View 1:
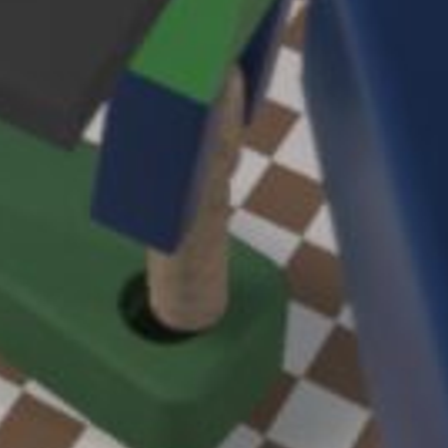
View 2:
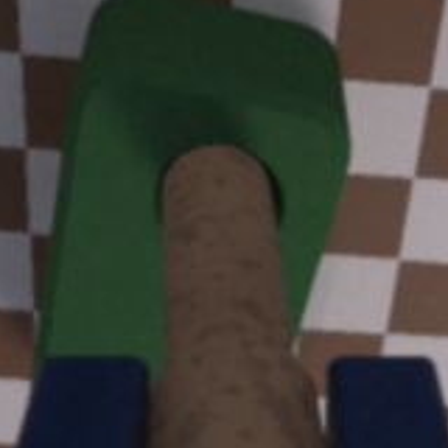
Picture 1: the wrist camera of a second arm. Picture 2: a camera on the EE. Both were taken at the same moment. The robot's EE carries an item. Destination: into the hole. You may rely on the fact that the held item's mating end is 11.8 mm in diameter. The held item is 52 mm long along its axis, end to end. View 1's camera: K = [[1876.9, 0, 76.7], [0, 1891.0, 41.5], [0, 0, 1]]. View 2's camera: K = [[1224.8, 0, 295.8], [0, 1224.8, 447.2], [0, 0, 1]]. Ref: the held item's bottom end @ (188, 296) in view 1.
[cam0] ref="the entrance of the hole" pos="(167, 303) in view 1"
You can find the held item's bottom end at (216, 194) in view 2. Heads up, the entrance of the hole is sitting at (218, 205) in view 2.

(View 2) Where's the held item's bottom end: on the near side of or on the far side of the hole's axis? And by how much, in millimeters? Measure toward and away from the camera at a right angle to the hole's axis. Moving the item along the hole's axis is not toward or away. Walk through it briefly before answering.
View 2: tip at (216, 194), hole at (218, 205)
View 1: tip at (188, 296), hole at (167, 303)
Let g be the gap along the axis, d the offset away from view 2's camera, and s the offset to the right in view 2
s ≈ -0.3 mm
In view 2 it looks -1.1 mm out along the axis: 0.5 g + 0.87 d = -1.1
In view 1 it looks 3.3 mm across the axis (right is positive): -0.89 d - 0.46 s = 3.3
Solving: g = 4.0 mm, d = -3.6 mm
=> near side, 3.6 mm
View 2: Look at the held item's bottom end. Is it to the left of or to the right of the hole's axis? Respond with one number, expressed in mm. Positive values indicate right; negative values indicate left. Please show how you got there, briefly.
Tip at (216, 194), hole at (218, 205)
Gap along the axis ≈ 3.9 mm
Pushed straight in, it lands at (216, 176)
Its miss has a component of 2.7 px left
Scale that way ≈ 8.96 px/mm
Offset = 2.7 / 8.96 = 0.3 mm
=> -0.3
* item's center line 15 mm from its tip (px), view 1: (188, 241)
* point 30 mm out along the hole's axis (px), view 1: (170, 182)
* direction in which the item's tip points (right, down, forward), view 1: [0.05, 0.63, 0.77]
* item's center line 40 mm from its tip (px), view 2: (235, 430)
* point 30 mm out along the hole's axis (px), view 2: (212, 365)
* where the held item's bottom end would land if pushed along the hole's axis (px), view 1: (188, 311)
